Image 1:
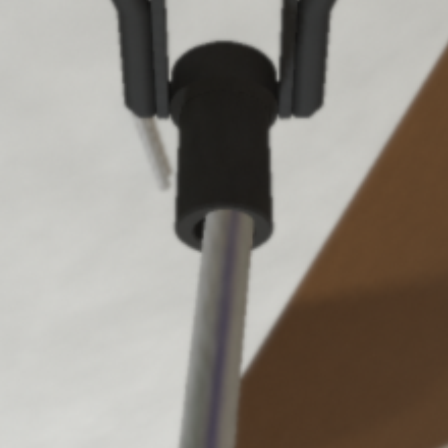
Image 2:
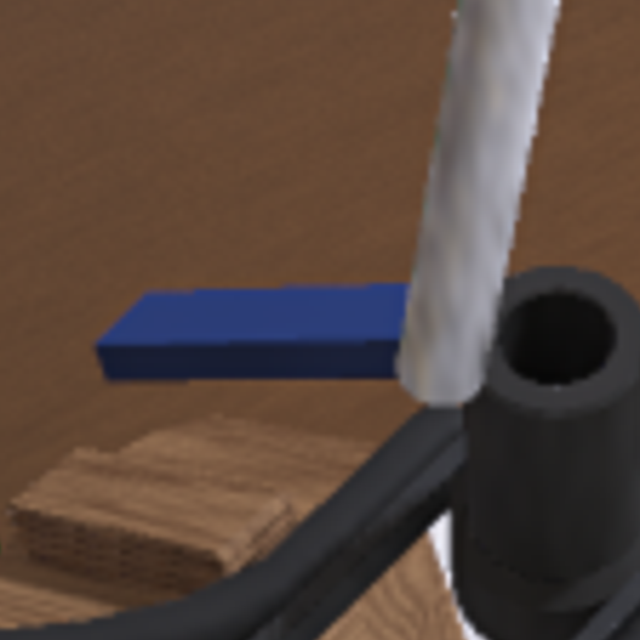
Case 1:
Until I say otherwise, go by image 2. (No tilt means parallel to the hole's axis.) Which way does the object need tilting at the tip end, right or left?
Right
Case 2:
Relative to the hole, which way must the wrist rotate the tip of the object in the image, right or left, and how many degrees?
Right, 8 degrees
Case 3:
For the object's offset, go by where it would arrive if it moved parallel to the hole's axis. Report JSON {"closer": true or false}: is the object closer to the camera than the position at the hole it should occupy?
{"closer": true}
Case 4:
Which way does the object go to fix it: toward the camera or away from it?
Away from the camera, 6 mm.
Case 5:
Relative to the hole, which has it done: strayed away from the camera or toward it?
toward
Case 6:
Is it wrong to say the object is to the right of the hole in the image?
Yes
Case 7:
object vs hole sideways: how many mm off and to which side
8 mm, left
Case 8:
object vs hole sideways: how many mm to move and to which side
8 mm, right
